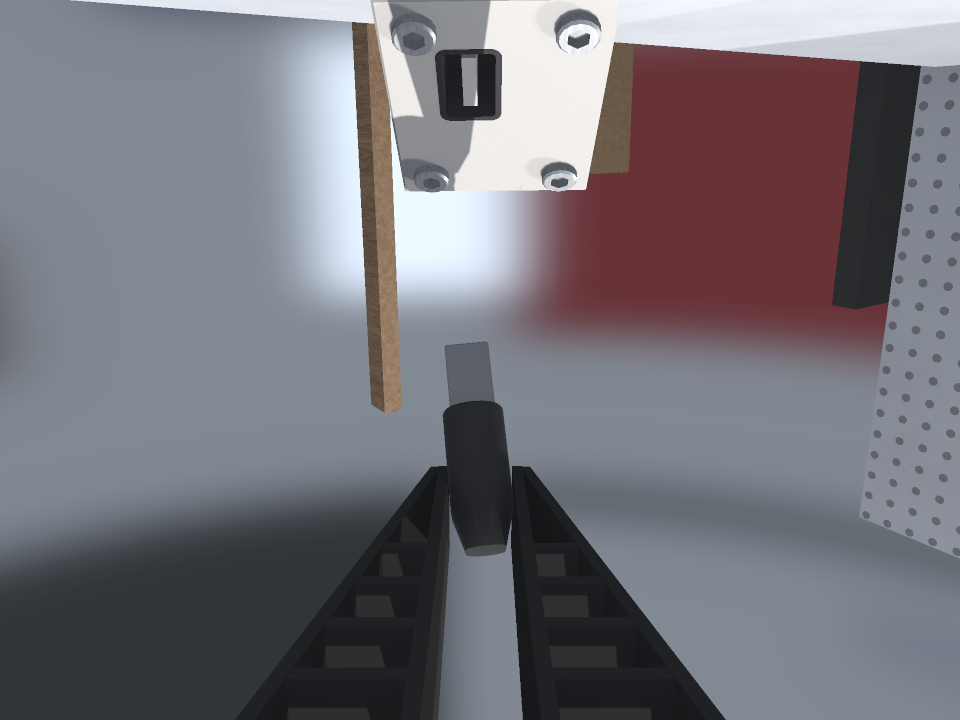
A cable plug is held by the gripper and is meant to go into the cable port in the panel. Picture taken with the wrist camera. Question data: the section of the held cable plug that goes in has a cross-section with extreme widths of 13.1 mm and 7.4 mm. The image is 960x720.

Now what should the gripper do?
Swing the cable plug's back end 5.6° to the left, pivoting on its tip. Move the cable plug 3.2 cm nearer to the camera. Then slide it straight in.
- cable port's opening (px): x=469, y=86
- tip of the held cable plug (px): x=466, y=357
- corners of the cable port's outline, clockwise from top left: x=441, y=54, x=495, y=53, x=495, y=116, x=446, y=116
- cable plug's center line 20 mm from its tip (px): x=477, y=467
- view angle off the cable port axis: 48.1°
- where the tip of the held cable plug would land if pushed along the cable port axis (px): x=467, y=203
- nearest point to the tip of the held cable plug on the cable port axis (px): x=468, y=269
